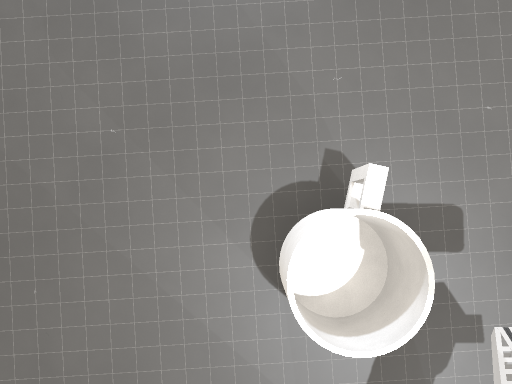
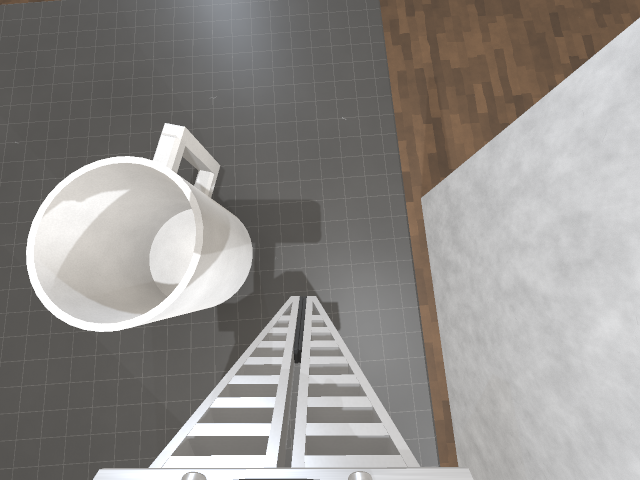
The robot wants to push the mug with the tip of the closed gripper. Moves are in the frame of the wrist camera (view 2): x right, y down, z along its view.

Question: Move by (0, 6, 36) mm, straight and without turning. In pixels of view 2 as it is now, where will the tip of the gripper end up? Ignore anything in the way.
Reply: (308, 297)

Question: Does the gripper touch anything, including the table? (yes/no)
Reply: no

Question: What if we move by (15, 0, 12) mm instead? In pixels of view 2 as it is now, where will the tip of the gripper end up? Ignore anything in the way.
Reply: (331, 297)

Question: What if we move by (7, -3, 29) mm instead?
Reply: (317, 285)

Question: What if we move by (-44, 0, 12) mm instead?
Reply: (226, 297)

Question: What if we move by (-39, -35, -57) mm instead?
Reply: (151, 228)

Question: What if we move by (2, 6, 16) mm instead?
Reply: (308, 305)

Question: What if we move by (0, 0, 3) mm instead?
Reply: (304, 301)

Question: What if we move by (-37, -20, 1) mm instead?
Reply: (231, 262)

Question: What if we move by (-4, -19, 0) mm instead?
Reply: (294, 263)
